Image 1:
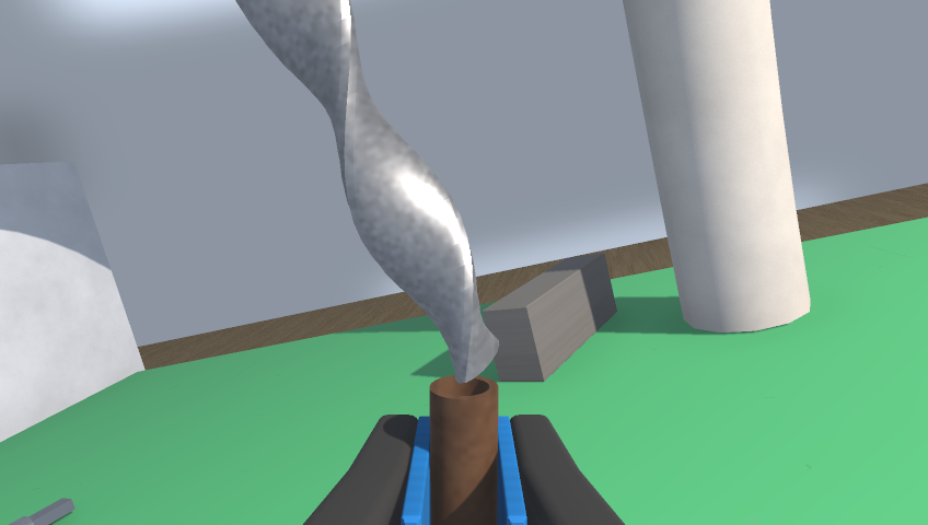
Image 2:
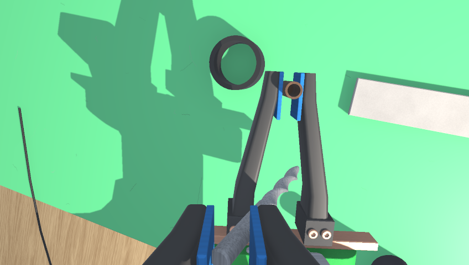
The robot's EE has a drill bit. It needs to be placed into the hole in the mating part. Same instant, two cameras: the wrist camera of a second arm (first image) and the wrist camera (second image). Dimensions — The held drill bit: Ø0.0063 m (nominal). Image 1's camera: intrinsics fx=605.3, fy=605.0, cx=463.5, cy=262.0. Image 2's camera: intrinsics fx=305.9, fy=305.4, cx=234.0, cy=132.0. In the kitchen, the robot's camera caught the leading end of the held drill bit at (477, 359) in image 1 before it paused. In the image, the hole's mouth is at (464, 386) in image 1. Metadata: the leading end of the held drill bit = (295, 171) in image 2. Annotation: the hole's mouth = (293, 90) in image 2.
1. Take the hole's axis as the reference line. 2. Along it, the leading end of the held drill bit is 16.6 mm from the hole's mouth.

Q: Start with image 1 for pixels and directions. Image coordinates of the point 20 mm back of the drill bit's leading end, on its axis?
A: (334, 75)

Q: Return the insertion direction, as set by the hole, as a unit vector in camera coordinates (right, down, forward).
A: [0.00, 0.99, 0.16]

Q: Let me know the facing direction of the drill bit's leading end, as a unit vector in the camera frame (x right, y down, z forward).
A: [0.44, 0.88, 0.18]

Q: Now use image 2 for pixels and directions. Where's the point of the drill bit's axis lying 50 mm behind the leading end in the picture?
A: (259, 213)

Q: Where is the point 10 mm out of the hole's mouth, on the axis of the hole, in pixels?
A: (297, 91)

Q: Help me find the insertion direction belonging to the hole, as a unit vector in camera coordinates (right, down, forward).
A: [0.00, -0.18, 0.98]

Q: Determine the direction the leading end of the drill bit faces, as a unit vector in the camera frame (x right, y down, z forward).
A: [0.43, -0.19, 0.88]

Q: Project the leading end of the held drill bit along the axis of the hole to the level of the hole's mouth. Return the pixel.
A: (289, 162)

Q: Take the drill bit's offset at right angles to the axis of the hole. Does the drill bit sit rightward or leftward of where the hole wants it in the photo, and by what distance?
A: Leftward, 1 mm

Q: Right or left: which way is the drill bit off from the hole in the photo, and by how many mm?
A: Left, 1 mm

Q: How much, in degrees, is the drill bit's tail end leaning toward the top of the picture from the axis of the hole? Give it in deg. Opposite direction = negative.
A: -1

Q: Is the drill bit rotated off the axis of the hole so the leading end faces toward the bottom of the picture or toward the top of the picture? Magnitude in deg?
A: Up, 1°

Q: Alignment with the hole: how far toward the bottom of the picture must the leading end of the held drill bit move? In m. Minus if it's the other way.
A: -0.039

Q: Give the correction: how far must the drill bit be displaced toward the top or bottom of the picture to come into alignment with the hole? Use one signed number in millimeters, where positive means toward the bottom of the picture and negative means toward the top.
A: -39 mm

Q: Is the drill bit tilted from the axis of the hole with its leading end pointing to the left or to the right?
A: Right

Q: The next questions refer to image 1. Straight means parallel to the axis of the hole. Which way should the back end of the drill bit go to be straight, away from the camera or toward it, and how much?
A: Away from the camera, 3 degrees.

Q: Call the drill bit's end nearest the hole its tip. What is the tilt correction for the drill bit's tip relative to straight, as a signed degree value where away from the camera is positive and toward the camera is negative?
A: -3°
